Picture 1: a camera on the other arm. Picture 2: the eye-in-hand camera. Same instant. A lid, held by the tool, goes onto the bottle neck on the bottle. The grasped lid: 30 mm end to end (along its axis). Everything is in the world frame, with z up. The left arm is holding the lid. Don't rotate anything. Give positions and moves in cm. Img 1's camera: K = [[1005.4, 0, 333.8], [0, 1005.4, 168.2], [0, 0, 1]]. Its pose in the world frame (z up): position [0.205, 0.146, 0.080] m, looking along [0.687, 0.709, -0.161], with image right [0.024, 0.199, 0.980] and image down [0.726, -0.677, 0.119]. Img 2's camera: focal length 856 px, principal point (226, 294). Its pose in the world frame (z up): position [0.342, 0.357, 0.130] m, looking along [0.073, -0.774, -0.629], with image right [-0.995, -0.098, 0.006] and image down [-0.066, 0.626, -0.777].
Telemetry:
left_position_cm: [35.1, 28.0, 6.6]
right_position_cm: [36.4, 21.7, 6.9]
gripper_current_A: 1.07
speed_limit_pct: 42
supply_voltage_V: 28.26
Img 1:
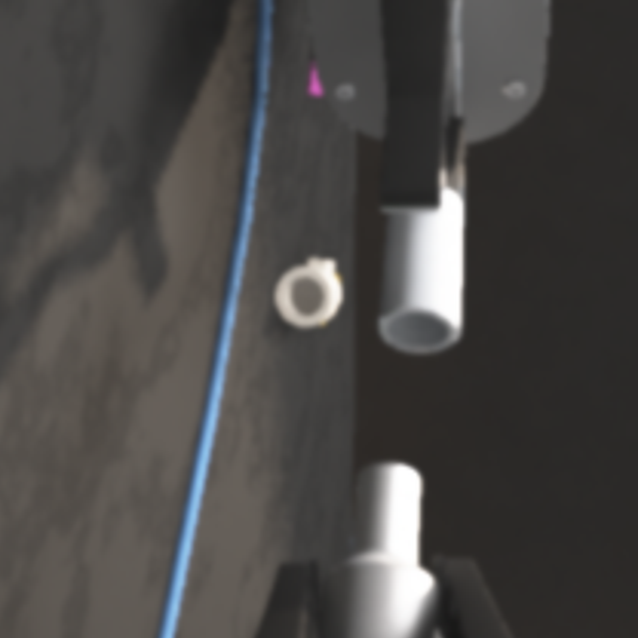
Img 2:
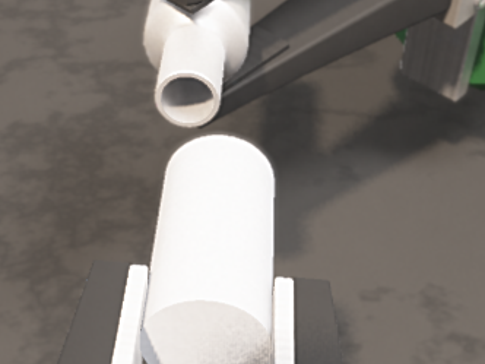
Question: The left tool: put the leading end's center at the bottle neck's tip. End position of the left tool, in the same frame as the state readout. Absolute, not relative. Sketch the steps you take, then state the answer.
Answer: Now at [35.1, 28.0, 6.6]
Move by [0.8, -2.6, -0.1]
x: 35.1 + 0.8 = 35.9
y: 28.0 - 2.6 = 25.4
z: 6.6 - 0.1 = 6.5
Answer: [35.9, 25.4, 6.5]

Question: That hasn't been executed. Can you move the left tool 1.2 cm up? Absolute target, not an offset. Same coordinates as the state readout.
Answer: [35.1, 28.0, 7.8]
